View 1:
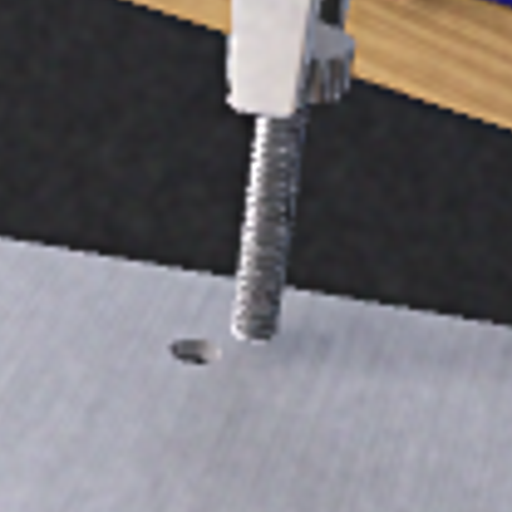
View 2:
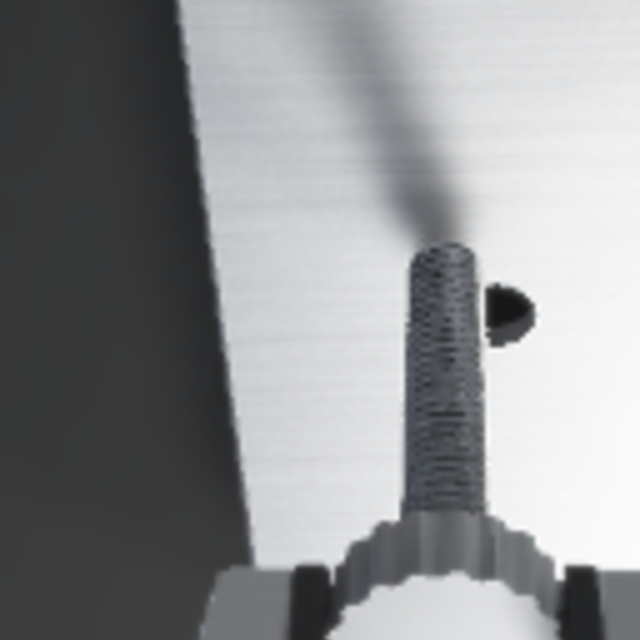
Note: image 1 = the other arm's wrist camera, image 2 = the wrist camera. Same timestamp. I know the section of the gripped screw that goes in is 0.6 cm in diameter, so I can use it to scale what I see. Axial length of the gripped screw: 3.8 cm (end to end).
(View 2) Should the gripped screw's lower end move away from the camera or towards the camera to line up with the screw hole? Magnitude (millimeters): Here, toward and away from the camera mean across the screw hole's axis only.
6 mm away
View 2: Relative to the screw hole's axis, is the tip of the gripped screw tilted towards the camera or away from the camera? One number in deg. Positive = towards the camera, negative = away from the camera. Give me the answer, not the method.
0
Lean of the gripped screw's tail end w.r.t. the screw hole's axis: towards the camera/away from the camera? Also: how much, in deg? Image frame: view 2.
0°
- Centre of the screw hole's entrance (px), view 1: [195, 350]
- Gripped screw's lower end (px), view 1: [253, 331]
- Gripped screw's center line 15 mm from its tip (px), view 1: [268, 222]
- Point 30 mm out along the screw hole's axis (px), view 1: [222, 125]
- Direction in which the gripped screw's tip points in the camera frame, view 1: [-0.03, 0.82, 0.57]
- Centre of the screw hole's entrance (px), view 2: [495, 315]
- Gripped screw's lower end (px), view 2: [445, 270]
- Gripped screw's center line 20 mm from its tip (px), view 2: [445, 448]
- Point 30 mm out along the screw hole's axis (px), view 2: [505, 598]
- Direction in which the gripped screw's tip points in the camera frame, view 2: [0.00, -0.58, 0.82]
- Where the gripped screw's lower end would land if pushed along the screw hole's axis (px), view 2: [445, 253]
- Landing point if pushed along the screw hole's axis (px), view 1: [251, 346]
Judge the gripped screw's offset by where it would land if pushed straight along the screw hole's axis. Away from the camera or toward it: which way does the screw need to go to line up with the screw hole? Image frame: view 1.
toward
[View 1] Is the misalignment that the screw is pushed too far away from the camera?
Yes
